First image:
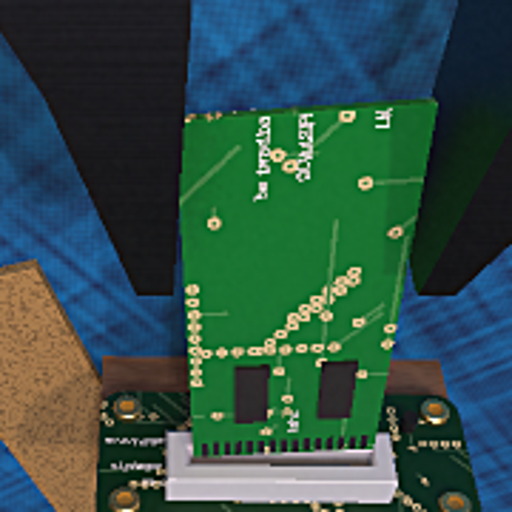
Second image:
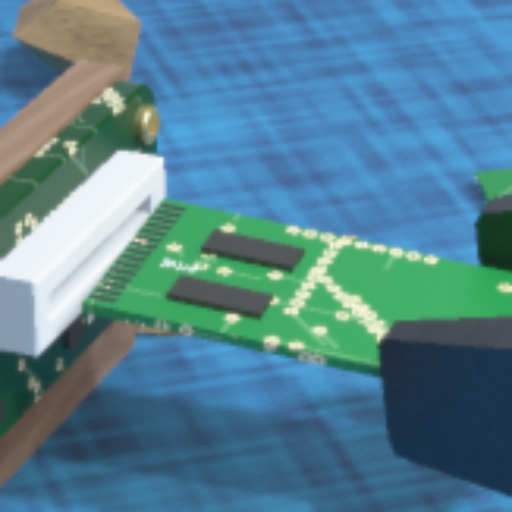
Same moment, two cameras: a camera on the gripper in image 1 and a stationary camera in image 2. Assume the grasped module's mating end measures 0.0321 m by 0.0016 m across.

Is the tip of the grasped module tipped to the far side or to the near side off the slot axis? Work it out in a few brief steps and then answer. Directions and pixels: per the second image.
If it were straight, the grasped module would be seen about 67° from end-on
It's seen about 74° from end-on
Its tail end leans 74 - 67 = 7° to the far side, so its tip points to the near side
Answer: near side
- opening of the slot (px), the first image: (280,456)
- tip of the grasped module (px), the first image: (282,450)
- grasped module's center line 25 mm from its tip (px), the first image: (289,351)
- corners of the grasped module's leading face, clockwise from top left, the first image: (193,450), (372,442), (373,449), (193,457)
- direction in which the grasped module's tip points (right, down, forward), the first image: [0.08, 0.65, 0.76]
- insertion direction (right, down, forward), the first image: [0.00, 0.58, 0.81]
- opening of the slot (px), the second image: (104,254)
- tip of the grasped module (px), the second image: (123,253)
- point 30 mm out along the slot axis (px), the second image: (307,290)
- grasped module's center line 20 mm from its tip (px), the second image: (262,283)
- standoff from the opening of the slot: 2.9 mm
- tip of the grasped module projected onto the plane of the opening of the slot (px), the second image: (104,250)
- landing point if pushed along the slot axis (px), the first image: (280,458)
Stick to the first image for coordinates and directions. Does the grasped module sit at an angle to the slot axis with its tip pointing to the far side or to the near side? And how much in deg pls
near side, 4°
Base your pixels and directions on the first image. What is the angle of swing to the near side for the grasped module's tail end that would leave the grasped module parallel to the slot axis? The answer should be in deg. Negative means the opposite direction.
4
